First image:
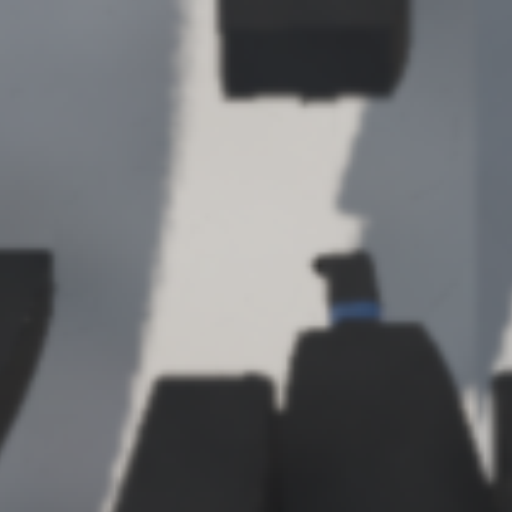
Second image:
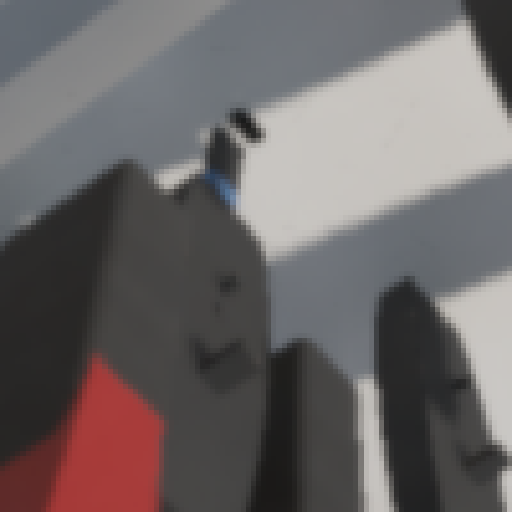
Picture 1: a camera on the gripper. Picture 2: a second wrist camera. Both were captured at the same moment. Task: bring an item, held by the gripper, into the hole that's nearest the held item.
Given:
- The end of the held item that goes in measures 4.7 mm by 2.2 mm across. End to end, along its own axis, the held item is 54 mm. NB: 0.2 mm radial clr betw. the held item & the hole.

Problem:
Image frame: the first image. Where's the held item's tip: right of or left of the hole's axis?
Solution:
right
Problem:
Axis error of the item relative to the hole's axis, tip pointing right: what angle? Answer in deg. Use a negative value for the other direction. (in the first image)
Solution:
-4.9
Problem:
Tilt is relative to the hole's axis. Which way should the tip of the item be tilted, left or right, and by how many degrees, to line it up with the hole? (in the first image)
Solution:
Right, 4.9 degrees
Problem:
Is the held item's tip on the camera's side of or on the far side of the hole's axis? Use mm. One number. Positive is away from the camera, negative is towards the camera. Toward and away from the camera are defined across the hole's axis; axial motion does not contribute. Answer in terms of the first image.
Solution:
-2
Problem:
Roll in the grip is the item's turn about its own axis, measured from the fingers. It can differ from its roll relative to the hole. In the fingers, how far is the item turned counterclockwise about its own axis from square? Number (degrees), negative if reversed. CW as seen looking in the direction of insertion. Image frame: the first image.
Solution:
+0.4
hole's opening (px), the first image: [337, 265]
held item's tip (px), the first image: [347, 261]
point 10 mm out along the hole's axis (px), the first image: [334, 321]
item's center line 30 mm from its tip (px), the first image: [378, 471]
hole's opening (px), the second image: [246, 127]
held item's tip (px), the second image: [227, 143]
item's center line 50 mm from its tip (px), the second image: [164, 489]
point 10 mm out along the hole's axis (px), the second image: [244, 179]
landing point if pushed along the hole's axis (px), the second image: [227, 129]
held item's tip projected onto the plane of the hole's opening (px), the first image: [347, 247]
